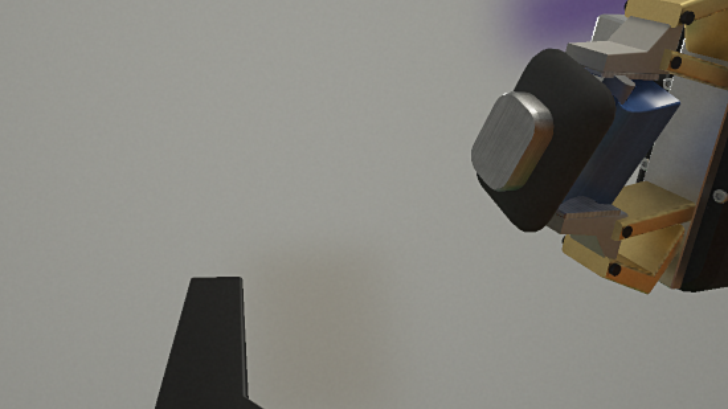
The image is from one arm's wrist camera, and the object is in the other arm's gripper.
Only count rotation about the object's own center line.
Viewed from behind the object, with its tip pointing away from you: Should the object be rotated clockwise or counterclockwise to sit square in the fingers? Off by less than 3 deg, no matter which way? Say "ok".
Clockwise

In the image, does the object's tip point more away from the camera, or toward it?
Toward

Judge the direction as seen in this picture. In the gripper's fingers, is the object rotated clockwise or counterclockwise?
Clockwise
